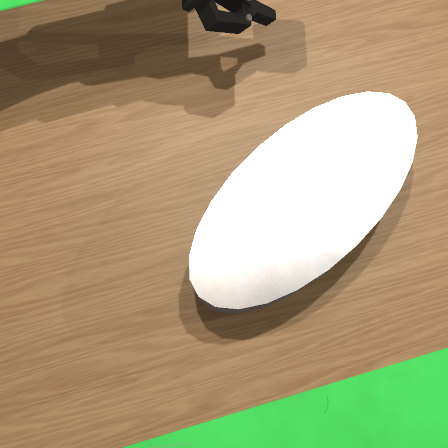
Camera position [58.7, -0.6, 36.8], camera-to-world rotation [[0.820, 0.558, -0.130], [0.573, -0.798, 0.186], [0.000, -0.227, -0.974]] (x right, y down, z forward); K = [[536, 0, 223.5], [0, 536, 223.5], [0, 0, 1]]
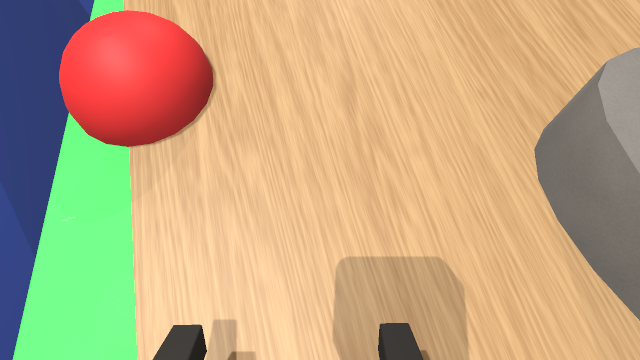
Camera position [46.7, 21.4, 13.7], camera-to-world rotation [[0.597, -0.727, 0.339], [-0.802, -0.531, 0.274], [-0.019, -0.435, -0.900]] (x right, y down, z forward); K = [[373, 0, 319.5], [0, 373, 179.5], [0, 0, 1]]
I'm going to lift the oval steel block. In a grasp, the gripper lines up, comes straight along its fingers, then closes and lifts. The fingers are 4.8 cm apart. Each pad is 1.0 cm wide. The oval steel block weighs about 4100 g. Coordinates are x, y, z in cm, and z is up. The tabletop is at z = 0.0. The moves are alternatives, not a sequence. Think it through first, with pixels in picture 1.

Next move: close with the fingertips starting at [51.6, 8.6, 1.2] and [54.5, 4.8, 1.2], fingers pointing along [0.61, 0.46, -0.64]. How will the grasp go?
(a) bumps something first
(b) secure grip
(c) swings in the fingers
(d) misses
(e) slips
Open fingertips: [216, 177] and [218, 245]
Their height above the table: 1.2 cm
Way in: a finger hits the oval steel block at [192, 251].
Answer: a

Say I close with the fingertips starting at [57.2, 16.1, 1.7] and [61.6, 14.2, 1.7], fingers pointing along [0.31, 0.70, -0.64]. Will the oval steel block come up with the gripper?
Open fingertips: [343, 135] and [383, 191]
Their height above the table: 1.7 cm
Way in: a finger hits the oval steel block at [304, 147].
Answer: No.
